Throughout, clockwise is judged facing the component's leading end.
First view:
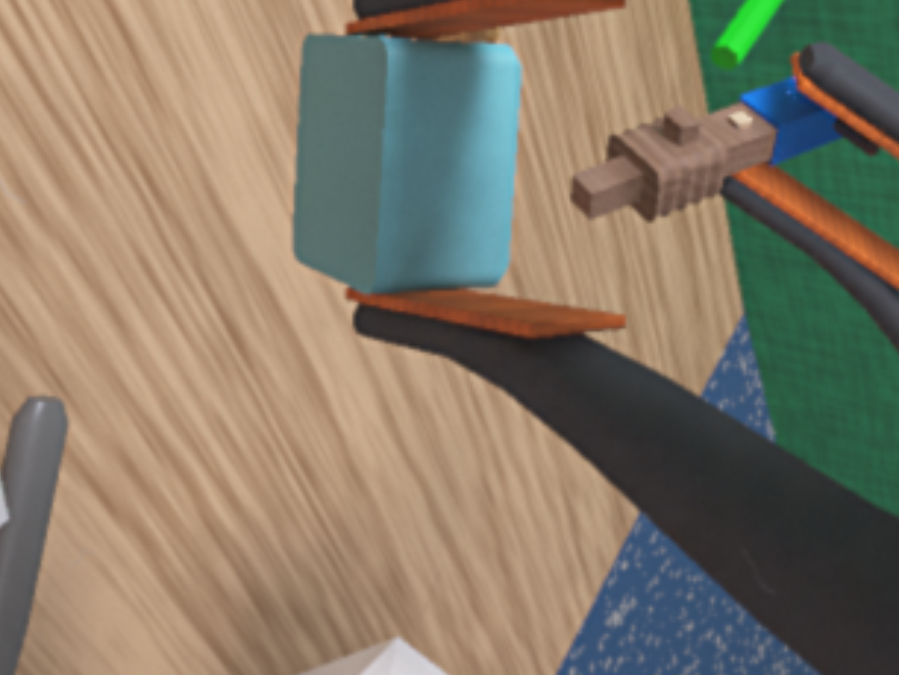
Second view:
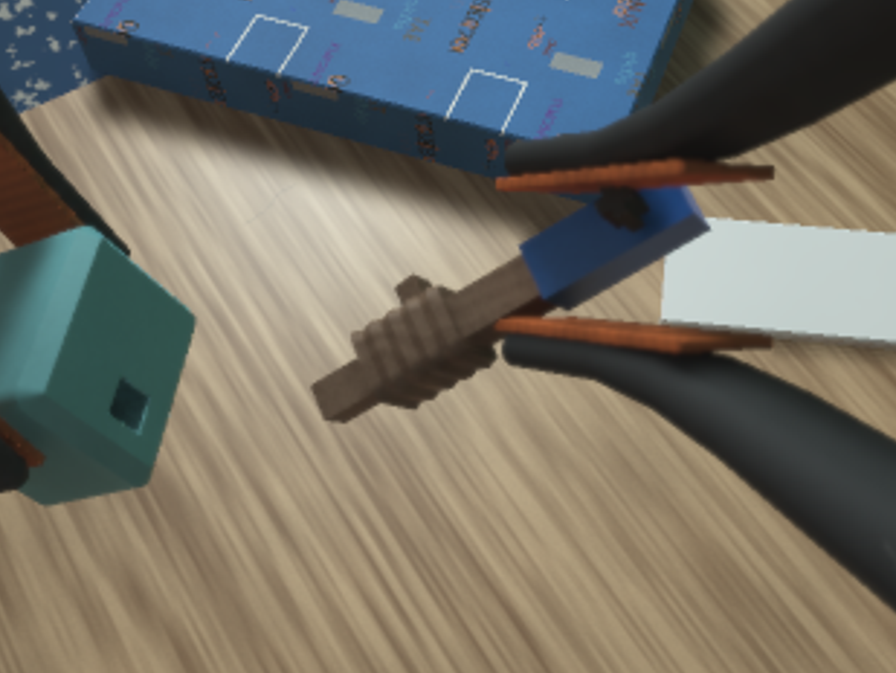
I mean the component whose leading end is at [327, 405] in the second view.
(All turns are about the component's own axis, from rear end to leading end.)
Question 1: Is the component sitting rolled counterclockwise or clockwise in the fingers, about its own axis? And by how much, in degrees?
Counterclockwise, 13°
